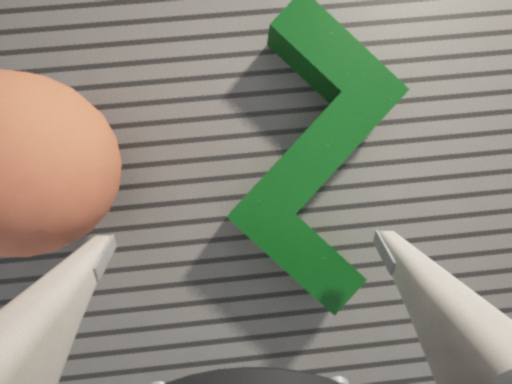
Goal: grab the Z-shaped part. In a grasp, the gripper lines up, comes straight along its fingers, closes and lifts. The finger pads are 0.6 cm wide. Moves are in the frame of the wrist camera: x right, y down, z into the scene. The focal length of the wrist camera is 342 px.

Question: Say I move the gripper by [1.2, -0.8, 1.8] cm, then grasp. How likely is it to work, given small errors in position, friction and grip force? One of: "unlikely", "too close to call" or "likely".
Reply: too close to call
